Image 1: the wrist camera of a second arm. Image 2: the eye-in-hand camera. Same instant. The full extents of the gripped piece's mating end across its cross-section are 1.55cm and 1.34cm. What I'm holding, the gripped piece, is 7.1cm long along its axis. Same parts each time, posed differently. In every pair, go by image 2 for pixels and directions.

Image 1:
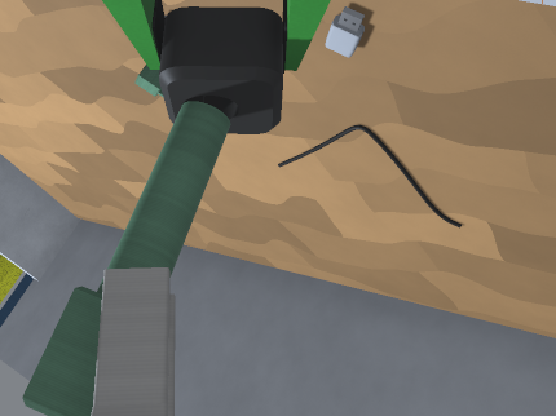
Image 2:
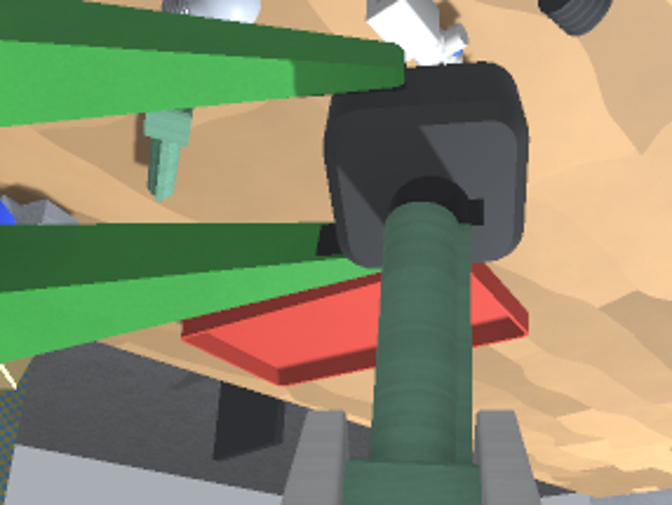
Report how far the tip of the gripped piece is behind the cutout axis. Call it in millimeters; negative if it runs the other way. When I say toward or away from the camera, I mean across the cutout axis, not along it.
0.9
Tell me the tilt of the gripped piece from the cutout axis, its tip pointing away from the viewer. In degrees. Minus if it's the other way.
-18
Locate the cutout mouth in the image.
(430,215)
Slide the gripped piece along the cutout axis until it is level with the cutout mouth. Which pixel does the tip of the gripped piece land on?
(421,220)

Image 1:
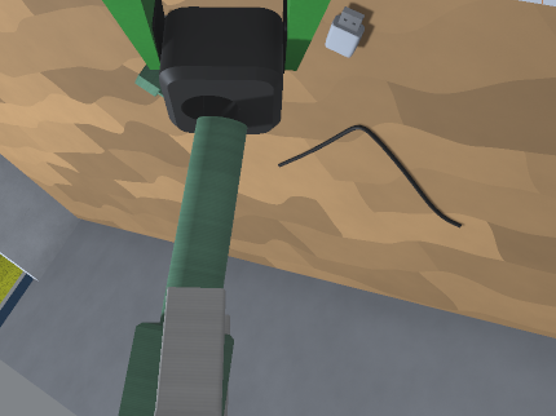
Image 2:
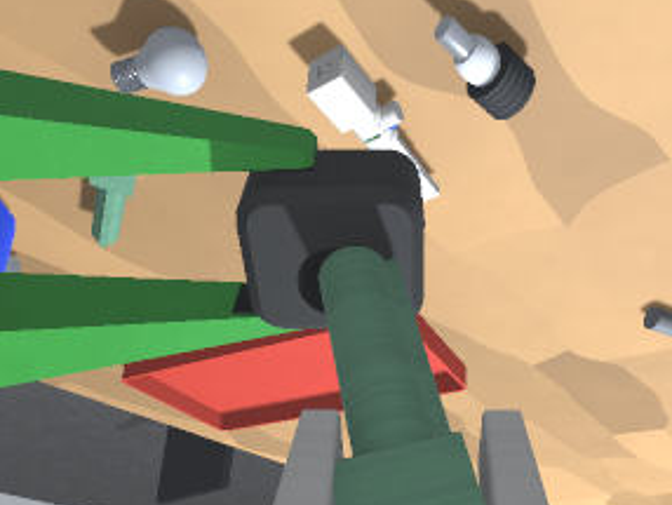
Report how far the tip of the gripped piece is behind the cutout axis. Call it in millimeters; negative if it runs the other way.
-3.5
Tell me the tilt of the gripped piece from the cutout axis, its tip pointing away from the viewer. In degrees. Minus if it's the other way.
-6
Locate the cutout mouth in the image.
(335,283)
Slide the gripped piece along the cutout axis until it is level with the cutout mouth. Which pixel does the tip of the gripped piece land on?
(353,269)

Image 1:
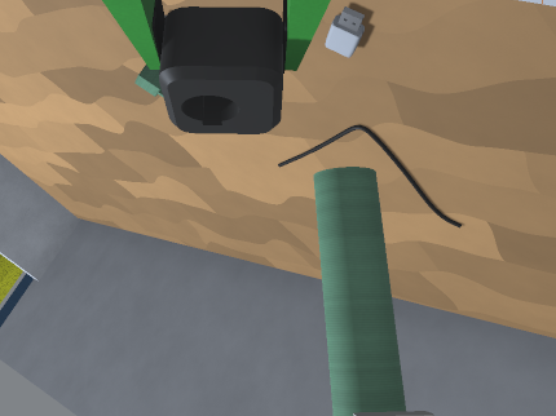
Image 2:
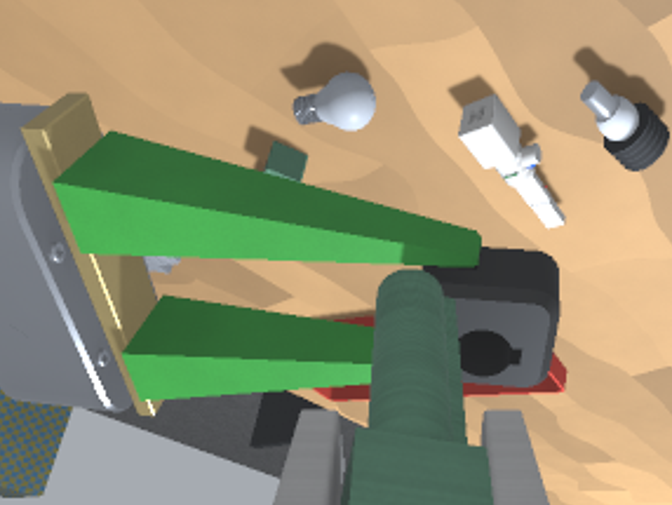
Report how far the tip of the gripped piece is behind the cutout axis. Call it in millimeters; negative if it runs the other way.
-29.9
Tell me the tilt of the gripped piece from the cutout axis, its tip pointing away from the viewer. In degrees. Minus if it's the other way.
4
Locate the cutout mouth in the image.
(482,354)
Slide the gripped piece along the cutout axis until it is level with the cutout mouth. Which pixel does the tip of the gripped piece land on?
(424,238)

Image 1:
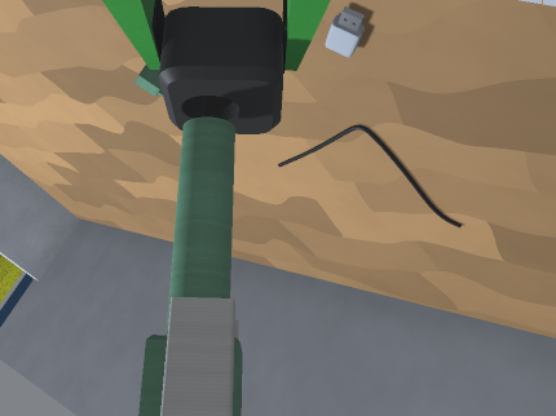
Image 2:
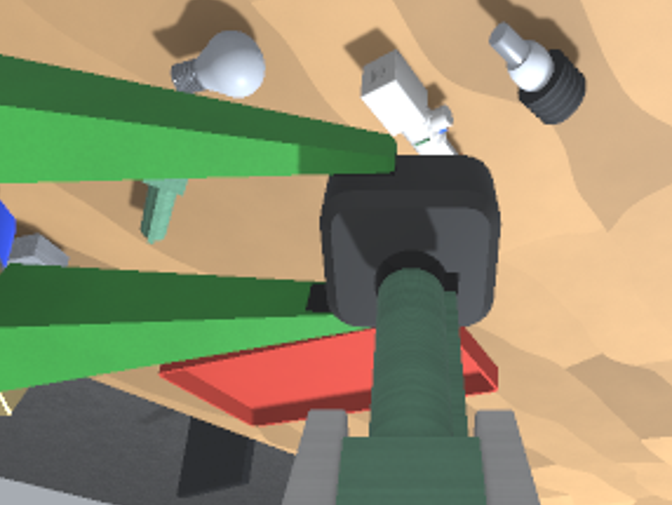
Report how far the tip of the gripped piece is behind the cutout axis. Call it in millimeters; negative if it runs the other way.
0.0
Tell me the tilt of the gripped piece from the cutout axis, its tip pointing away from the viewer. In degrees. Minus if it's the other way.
0
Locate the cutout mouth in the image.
(411,284)
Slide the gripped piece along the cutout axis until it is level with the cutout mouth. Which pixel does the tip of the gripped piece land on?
(411,284)
